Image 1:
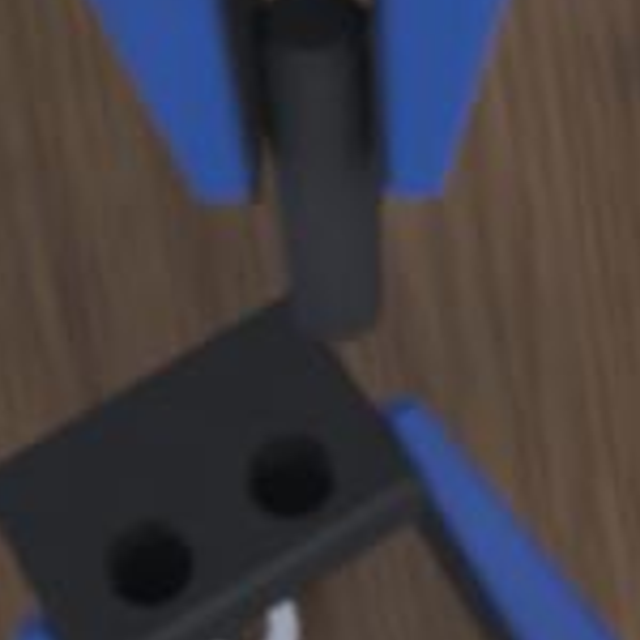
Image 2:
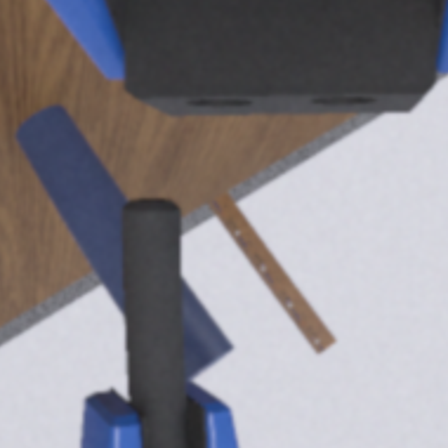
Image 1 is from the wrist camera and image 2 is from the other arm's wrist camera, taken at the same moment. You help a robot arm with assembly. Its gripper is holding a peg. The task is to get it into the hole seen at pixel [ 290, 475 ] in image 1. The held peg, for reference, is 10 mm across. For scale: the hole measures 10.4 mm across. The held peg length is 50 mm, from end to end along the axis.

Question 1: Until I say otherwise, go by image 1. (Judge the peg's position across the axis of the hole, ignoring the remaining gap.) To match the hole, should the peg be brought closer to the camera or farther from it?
Closer

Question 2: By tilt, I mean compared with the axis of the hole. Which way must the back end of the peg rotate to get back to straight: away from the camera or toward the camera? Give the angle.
Toward the camera, 4°

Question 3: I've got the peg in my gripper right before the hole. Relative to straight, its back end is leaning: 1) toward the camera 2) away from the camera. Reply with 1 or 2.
2

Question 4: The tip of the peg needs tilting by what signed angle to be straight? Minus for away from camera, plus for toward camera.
-4°

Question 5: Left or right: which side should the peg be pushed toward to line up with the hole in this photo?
left

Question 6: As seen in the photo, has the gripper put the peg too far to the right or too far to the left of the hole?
It has put it too far to the right.

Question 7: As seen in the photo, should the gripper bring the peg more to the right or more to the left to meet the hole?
It should bring it more to the left.
